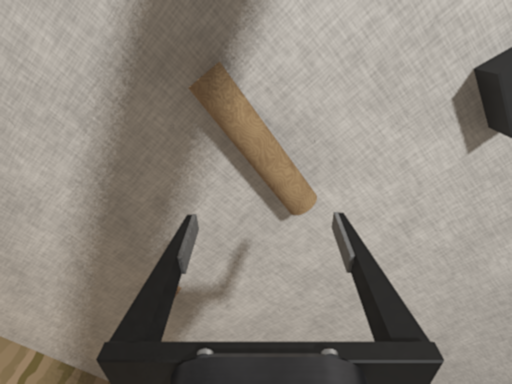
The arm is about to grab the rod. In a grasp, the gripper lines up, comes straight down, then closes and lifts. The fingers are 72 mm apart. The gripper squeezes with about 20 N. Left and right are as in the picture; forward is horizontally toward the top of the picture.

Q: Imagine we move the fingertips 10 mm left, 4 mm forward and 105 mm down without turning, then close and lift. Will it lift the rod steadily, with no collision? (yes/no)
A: no

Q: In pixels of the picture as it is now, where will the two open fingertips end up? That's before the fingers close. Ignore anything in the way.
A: [210, 141] and [294, 139]

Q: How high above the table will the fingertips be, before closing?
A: 20 mm

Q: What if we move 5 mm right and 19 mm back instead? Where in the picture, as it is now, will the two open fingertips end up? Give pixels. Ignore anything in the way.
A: [209, 247] and [336, 246]

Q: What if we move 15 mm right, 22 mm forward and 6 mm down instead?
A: [223, 180] and [364, 178]

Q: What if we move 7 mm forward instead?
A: [196, 210] and [334, 208]

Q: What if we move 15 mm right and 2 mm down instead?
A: [225, 219] and [358, 217]

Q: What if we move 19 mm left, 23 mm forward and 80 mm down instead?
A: [189, 130] and [287, 128]

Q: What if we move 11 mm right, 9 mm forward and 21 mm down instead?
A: [222, 187] and [345, 185]

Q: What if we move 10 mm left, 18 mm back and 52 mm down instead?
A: [201, 197] and [299, 196]

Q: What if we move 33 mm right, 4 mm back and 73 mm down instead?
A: [259, 167] and [354, 165]
